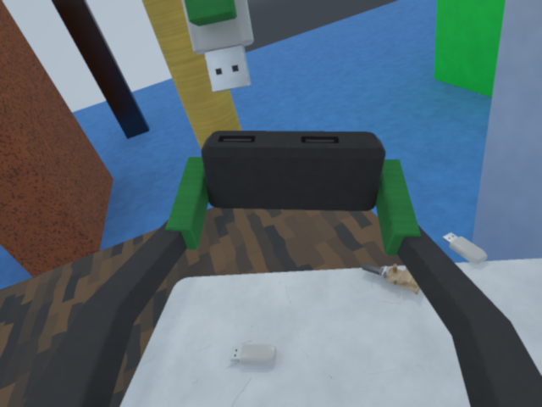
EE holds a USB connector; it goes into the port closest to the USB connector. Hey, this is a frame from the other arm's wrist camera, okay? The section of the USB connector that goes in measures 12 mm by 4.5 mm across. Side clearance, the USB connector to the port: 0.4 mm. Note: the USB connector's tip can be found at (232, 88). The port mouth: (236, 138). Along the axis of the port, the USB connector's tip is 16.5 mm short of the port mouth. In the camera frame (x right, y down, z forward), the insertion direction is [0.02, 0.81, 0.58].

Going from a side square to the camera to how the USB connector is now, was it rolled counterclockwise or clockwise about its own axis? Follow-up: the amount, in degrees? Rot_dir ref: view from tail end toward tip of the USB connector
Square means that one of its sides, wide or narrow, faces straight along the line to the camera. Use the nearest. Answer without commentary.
clockwise, 11 deg
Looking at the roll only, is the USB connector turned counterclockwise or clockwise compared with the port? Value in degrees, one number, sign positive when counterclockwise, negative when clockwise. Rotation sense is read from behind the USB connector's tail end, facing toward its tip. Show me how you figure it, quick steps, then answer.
Across its tip, its midline runs from (214, 92) to (250, 85)
Matched to the port, that would run from (214, 92) to (250, 85)
So it's rolled about 0°
Answer: 0
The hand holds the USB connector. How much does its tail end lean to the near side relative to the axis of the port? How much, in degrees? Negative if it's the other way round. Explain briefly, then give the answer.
If it were straight, the USB connector would be seen about 73° from end-on
It's seen about 90° from end-on
Its tail end leans 90 - 73 = 17° to the far side, so its tip points to the near side
Answer: -17
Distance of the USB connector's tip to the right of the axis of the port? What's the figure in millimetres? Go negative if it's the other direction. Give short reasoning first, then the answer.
Tip at (232, 88), port at (236, 138)
Gap along the axis ≈ 16.5 mm
Pushed straight in, it lands at (236, 136)
Its miss has a component of 0.4 px left
Scale that way ≈ 2.89 px/mm
Offset = 0.4 / 2.89 = 0.1 mm
Answer: -0.1
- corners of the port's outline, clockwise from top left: (219, 135), (255, 135), (254, 142), (217, 142)
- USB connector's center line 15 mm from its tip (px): (222, 37)
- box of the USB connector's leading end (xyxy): [212, 85, 251, 92]
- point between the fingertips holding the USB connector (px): (221, 24)
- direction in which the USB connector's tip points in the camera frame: [0.17, 0.93, 0.33]
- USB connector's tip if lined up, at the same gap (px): (232, 90)
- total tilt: 18 deg
